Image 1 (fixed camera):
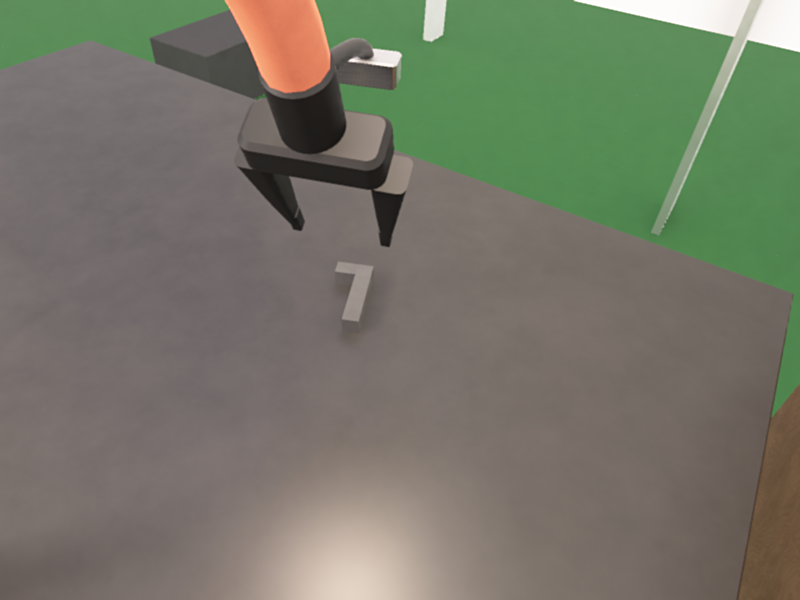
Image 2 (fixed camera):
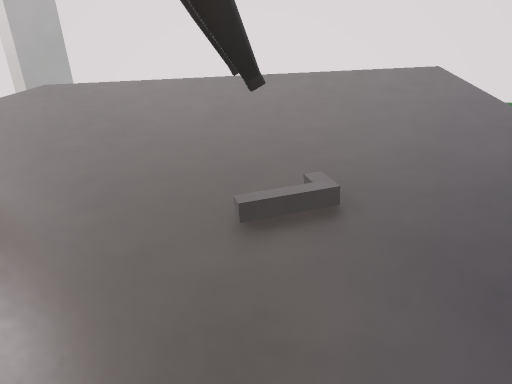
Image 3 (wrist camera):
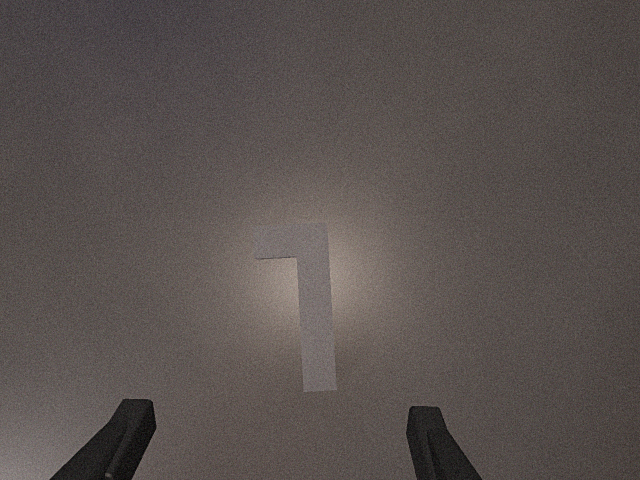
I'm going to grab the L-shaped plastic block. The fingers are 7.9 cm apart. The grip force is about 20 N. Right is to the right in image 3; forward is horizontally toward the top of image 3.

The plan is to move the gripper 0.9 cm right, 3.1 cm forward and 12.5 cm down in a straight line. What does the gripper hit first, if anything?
The table
